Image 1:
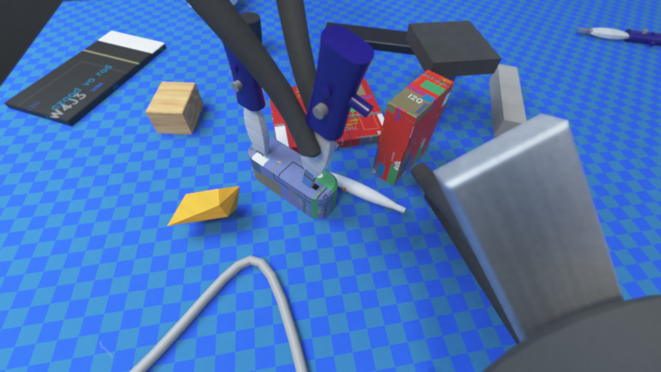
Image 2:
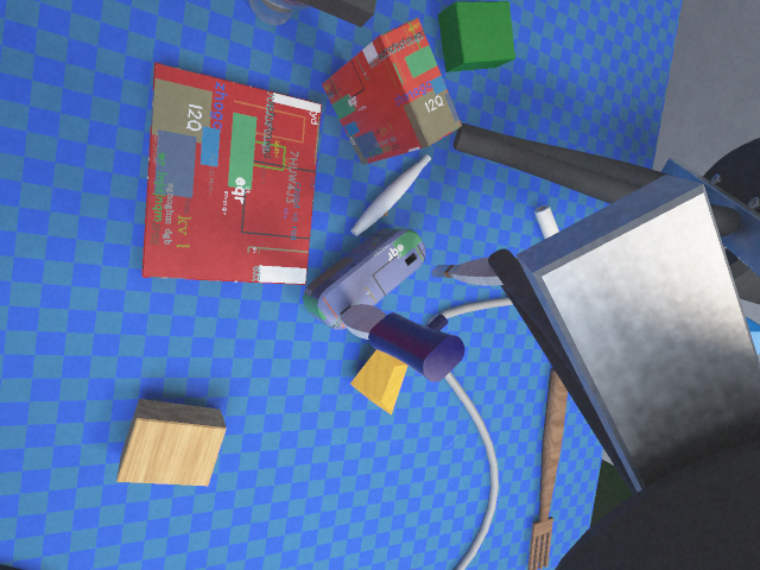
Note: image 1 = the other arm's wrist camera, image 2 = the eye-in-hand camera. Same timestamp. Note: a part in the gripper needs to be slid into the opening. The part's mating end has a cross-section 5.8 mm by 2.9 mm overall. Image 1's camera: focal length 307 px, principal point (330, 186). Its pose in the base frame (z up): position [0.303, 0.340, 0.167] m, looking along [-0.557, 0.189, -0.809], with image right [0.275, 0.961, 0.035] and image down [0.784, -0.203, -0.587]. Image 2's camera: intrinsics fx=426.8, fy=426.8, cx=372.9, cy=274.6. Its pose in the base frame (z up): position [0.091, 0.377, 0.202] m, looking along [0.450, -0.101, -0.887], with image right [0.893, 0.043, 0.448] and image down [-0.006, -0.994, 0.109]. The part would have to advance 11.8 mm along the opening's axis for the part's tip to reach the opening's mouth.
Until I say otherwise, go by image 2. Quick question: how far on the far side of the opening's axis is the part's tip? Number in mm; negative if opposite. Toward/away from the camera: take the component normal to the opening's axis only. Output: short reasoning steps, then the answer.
Image 2: leading end at (435, 271), opening at (410, 259)
Image 1: leading end at (307, 183), opening at (313, 185)
Let g be the gap along the axis, d the offset away from image 2's camera, and s the offset downward in image 2
s ≈ 3.8 mm
In image 2 it looks 12.1 mm out along the axis: 0.53 g + 0.85 d - 0.01 s = 12.1
In image 1 it looks 1.0 mm out along the axis: 0.59 g - 0.8 d - 0.08 s = 1.0
Solving: g = 11.7 mm, d = 7.0 mm
So: +7.0
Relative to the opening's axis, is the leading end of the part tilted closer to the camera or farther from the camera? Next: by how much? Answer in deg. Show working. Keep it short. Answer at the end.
Leading end at (435, 271)
20 mm back along its center line: (468, 270)
If it were straight, that would be at (461, 275)
The difference has a component of 6.9 px farther from the camera
At about 1.82 px/mm, that's 6.9 / 1.82 = 3.8 mm
Its back end leans asin(3.8 / 20) = 11° that way, so its leading end points closer to the camera
So: 11 degrees closer
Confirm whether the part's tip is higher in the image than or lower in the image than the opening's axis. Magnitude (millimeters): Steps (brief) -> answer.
Leading end at (435, 271), opening at (410, 259)
Gap along the axis ≈ 11.8 mm
Pushed straight in, it lands at (421, 268)
Its miss has a component of 7.7 px down in the image
Scale that way ≈ 2.03 px/mm
Offset = 7.7 / 2.03 = 3.8 mm
So: 3.8 mm lower
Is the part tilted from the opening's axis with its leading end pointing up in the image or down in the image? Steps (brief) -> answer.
Leading end at (435, 271)
20 mm back along its center line: (468, 270)
If it were straight, that would be at (461, 275)
The difference has a component of 6.0 px up in the image
At about 2.31 px/mm, that's 6.0 / 2.31 = 2.6 mm
Its back end leans asin(2.6 / 20) = 7° that way, so its leading end points down in the image
So: Down
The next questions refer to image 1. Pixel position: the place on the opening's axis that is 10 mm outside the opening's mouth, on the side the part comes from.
(313, 175)
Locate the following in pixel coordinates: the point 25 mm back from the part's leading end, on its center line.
(314, 160)
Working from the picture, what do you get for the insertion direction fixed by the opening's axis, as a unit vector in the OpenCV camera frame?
[-0.04, 0.59, 0.81]
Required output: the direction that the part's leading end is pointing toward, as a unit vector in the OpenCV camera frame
[-0.19, 0.43, 0.88]
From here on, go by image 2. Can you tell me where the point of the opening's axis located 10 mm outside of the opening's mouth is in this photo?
(422, 260)
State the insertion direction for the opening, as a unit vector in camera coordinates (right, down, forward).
[-0.45, -0.11, 0.89]
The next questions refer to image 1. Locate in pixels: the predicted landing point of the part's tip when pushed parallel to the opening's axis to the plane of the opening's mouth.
(308, 196)
